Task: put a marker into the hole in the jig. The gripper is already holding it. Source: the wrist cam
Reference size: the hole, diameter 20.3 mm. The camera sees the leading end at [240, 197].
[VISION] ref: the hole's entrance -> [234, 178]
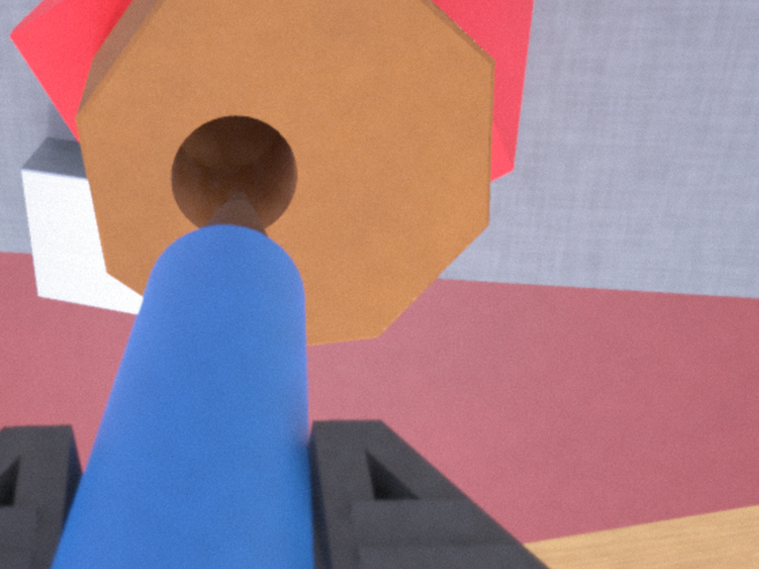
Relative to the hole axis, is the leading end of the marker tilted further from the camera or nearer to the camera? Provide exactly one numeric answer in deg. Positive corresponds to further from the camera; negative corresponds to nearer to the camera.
5
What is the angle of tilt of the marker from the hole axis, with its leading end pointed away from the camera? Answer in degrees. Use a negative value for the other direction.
5
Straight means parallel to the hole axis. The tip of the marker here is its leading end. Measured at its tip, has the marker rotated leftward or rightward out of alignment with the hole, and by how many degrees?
Rightward, 5°
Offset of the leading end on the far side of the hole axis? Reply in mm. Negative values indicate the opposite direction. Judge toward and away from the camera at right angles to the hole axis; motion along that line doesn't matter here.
-6.2
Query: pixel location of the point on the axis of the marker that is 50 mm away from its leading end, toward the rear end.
[216, 359]
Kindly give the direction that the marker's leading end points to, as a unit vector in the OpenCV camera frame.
[0.09, -0.49, 0.87]
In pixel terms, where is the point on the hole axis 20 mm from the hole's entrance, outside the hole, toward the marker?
[240, 227]
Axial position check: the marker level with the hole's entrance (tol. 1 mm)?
No
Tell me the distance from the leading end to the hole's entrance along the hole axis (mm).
24.2 mm
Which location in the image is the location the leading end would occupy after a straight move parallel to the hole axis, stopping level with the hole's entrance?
[232, 140]
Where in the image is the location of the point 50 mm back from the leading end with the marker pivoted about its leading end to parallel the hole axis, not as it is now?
[267, 393]
